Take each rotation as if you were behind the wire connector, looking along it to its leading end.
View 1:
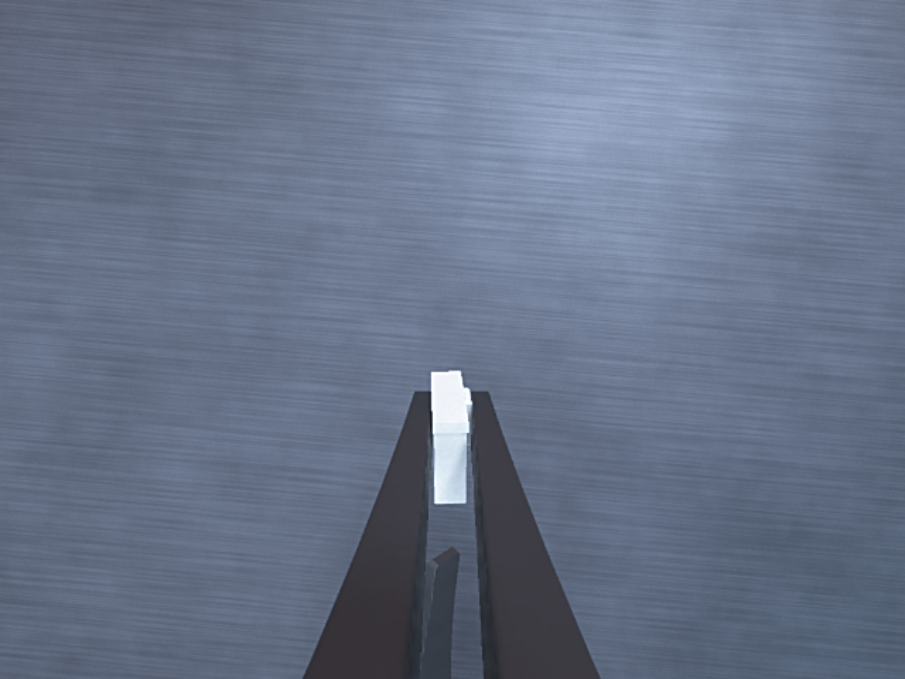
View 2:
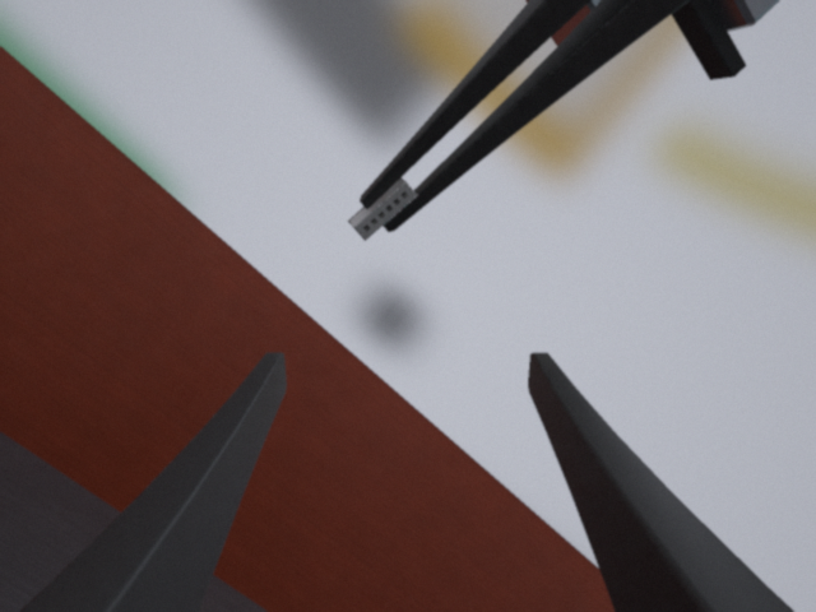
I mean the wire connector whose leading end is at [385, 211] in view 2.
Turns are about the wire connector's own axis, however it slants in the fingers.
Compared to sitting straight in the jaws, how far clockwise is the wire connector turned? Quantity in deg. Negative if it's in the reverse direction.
-3
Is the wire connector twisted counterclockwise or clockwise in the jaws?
Counterclockwise
